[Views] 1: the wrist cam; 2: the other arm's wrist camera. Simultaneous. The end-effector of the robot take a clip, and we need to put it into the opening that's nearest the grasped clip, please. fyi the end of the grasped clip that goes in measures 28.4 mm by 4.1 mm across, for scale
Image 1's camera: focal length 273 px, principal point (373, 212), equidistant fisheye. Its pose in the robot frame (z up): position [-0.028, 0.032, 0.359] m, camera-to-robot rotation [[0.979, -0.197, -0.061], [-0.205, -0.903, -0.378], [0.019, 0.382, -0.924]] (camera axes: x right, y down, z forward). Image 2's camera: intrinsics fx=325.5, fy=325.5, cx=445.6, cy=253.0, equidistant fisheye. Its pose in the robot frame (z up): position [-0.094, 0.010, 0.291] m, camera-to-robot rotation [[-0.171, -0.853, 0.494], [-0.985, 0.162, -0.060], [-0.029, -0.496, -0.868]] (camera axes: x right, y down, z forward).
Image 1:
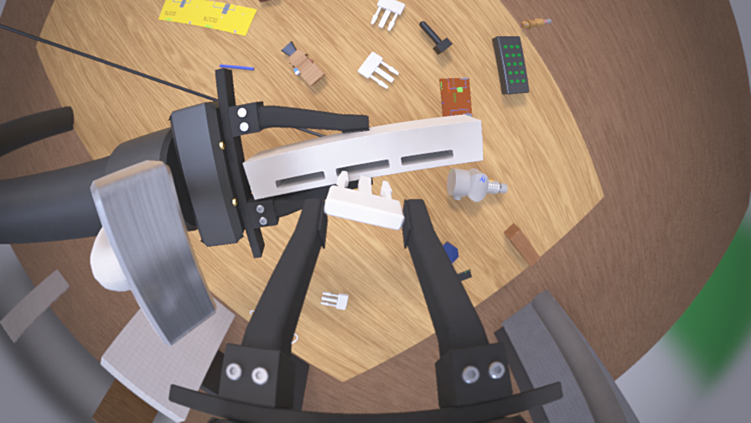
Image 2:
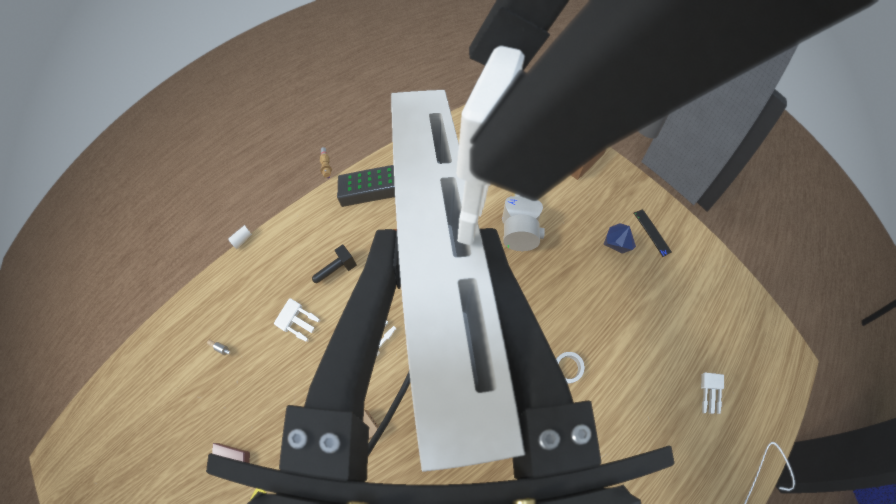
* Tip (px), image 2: (476, 208)
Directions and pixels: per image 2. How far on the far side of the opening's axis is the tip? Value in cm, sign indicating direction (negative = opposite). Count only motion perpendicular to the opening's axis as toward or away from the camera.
+0.17
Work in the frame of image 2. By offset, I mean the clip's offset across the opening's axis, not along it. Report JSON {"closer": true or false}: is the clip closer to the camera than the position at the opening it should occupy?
{"closer": false}
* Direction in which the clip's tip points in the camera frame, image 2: [-0.04, 0.50, 0.86]
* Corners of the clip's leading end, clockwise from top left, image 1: (342, 170), (388, 181), (386, 188), (340, 177)
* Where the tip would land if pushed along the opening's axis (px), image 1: (364, 178)
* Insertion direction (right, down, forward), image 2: [-0.04, 0.50, 0.86]
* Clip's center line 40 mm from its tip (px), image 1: (364, 212)
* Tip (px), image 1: (364, 179)
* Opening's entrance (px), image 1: (362, 168)
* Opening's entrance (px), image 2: (454, 213)
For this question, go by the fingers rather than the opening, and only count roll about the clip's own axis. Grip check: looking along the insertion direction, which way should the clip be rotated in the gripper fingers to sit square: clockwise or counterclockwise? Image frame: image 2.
Counterclockwise
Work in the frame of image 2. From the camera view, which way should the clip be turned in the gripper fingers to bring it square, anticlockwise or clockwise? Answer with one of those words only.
anticlockwise
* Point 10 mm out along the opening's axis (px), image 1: (362, 173)
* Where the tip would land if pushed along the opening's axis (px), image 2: (475, 211)
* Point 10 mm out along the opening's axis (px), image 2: (456, 191)
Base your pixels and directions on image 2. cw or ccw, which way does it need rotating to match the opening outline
ccw
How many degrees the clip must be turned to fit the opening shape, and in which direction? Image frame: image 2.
24.8° counterclockwise
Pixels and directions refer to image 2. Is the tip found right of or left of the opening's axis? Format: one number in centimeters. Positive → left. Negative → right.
-0.60
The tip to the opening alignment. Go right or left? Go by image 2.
Left
